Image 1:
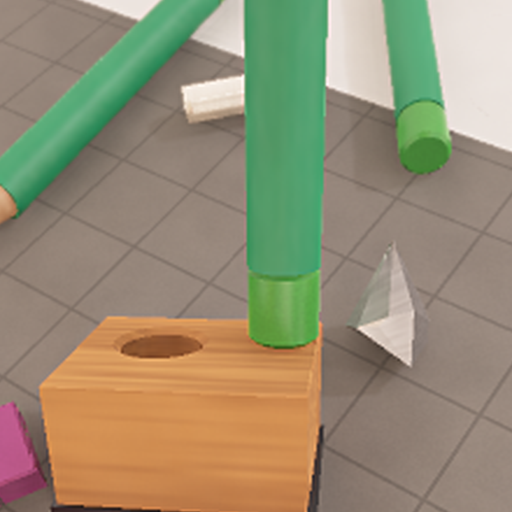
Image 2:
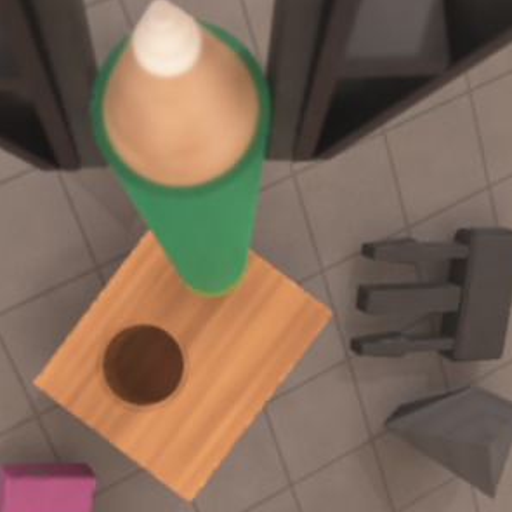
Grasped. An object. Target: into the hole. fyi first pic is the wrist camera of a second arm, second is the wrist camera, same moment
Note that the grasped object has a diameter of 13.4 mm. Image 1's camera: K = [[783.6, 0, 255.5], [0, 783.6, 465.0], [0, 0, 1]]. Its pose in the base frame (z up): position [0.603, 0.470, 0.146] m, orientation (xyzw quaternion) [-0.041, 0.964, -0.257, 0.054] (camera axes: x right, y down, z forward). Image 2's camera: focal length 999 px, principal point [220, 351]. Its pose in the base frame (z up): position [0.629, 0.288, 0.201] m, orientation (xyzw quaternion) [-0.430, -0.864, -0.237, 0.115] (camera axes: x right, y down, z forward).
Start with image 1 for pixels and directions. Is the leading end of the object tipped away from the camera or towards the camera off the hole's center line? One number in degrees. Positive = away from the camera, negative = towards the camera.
0

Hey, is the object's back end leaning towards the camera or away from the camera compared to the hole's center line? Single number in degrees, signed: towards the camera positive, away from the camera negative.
0

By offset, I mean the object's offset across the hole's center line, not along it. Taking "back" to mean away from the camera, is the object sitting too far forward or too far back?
too far forward

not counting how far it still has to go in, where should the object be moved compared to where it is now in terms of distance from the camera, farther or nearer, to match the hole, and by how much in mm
farther, 3.2 mm
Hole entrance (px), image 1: [161, 341]
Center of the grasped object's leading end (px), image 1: [283, 338]
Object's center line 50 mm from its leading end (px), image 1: [285, 40]
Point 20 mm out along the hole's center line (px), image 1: [153, 236]
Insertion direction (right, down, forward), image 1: [0.01, 0.88, 0.48]
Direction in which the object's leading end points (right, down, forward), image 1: [0.01, 0.88, 0.48]
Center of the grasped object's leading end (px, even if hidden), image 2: [211, 262]
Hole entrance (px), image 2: [142, 365]
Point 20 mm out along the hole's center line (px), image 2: [131, 365]
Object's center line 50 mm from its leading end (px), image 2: [204, 228]
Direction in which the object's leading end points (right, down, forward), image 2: [0.01, 0.01, 1.00]
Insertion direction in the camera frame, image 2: [0.02, 0.01, 1.00]
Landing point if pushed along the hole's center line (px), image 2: [211, 263]
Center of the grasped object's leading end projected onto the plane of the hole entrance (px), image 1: [283, 343]
